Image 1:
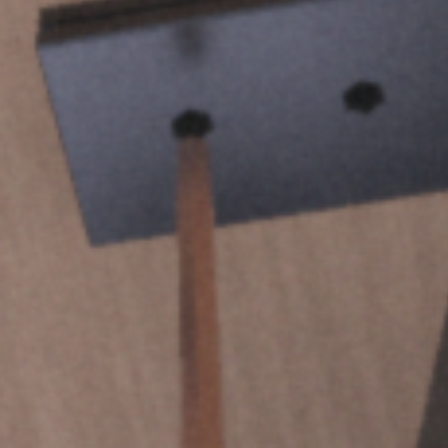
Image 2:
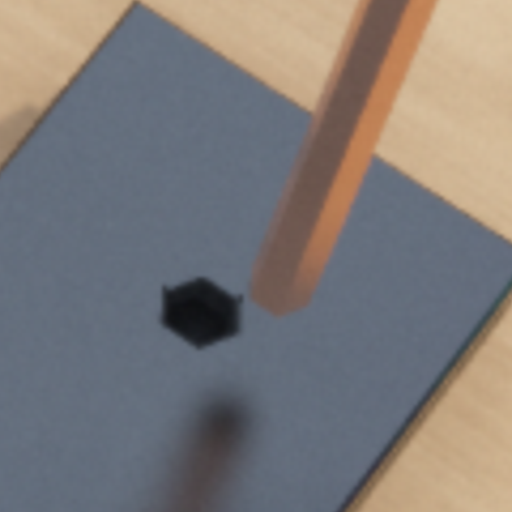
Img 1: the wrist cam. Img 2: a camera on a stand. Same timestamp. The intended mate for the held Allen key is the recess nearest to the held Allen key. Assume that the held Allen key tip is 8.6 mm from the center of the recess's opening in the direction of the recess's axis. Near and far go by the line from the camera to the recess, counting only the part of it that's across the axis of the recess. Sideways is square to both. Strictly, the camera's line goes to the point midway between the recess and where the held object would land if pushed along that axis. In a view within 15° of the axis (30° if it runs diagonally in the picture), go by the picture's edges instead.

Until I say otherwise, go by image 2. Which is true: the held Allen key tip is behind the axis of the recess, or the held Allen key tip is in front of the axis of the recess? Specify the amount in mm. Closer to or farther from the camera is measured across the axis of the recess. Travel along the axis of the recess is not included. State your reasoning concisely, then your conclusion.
Image 2: tip at [278, 289], recess at [201, 308]
Image 1: tip at [193, 148], recess at [192, 127]
Let g be the gap along the axis, d the offset away from image 2's camera, and s the offset to the right in image 2
s ≈ 3.6 mm
In image 2 it looks 2.5 mm out along the axis: 0.45 g + 0.89 d - 0.01 s = 2.5
In image 1 it looks 0.0 mm across the axis (right is positive): -0.92 d - 0.4 s = 0.0
Solving: g = 8.7 mm, d = -1.6 mm
Answer: 1.6 mm in front
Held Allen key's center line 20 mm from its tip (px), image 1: [198, 291]
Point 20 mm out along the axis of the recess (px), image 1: [196, 258]
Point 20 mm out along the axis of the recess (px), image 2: [263, 148]
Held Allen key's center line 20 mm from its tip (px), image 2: [346, 124]
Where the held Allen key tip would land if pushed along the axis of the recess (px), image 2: [251, 354]
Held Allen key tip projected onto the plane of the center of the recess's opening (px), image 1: [192, 97]
